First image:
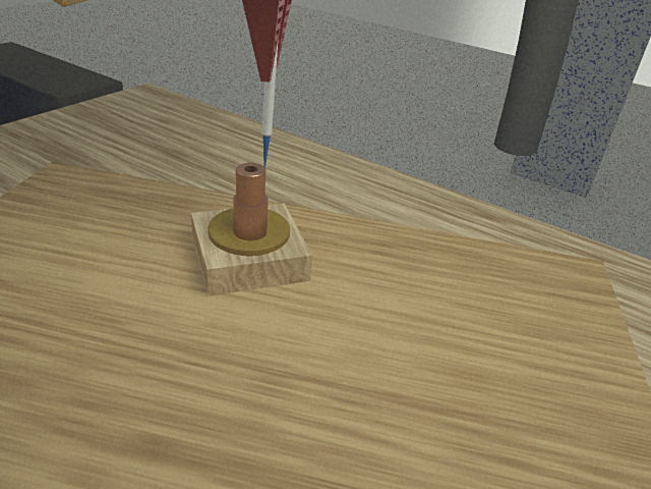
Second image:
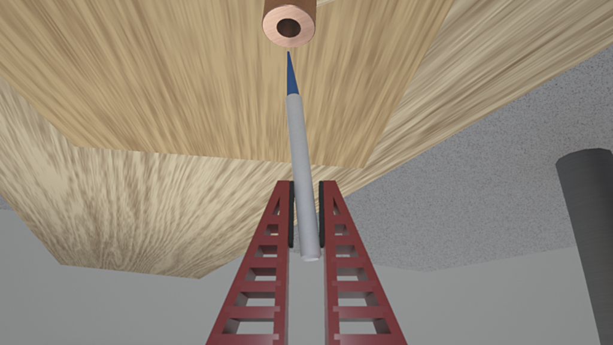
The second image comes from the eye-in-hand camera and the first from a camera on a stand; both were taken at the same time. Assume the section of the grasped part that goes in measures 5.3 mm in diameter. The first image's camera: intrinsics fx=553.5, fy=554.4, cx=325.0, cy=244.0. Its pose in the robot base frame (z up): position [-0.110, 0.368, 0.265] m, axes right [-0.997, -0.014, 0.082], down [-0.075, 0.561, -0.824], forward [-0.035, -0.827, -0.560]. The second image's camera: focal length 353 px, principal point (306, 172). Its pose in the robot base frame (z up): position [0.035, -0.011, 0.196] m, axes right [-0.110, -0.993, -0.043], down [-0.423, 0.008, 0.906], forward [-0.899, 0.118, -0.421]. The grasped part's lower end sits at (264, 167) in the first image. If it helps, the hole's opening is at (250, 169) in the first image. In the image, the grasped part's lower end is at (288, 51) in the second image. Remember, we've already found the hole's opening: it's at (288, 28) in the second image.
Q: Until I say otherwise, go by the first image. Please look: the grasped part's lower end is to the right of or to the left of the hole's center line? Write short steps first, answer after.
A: Leading end at (264, 167), hole at (250, 169)
Gap along the axis ≈ 2.9 mm
Pushed straight in, it lands at (264, 171)
Its miss has a component of 13.7 px to the right
Scale that way ≈ 1.41 px/mm
Offset = 13.7 / 1.41 = 9.7 mm
Answer: right

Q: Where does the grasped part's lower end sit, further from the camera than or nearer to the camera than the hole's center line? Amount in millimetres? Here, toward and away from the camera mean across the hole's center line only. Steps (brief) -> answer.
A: The first image: leading end at (264, 167), hole at (250, 169)
The second image: leading end at (288, 51), hole at (288, 28)
Let g be the gap along the axis, d the offset away from the first image's camera, and s the offset to the right in the first image
s ≈ 9.7 mm
In the first image it looks 1.3 mm out along the axis: 0.89 g + 0.45 d - 0.01 s = 1.3
In the second image it looks 0.7 mm across the axis (right is positive): 0.95 d + 0.33 s = 0.7
Solving: g = 2.9 mm, d = -2.6 mm
Answer: nearer, 2.6 mm

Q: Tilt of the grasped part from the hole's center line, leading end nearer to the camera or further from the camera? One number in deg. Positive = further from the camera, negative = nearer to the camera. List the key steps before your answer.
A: If it were straight, the grasped part would be seen about 63° from end-on
It's seen about 72° from end-on
Its tail end leans 72 - 63 = 9° further from the camera, so its leading end points nearer to the camera
Answer: -9

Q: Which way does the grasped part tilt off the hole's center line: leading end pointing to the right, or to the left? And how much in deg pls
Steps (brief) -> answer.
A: Leading end at (264, 167)
50 mm back along its center line: (269, 96)
If it were straight, that would be at (266, 98)
The difference has a component of 3.1 px to the right
At about 1.51 px/mm, that's 3.1 / 1.51 = 2.1 mm
Its tail end leans asin(2.1 / 50) = 2° that way, so its leading end points to the left
Answer: left, 2°
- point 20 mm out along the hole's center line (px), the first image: (251, 143)
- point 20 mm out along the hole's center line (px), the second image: (285, 67)
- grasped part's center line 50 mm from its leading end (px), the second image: (299, 157)
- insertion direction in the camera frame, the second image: [0.04, -0.91, 0.42]
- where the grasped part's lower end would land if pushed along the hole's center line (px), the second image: (288, 46)
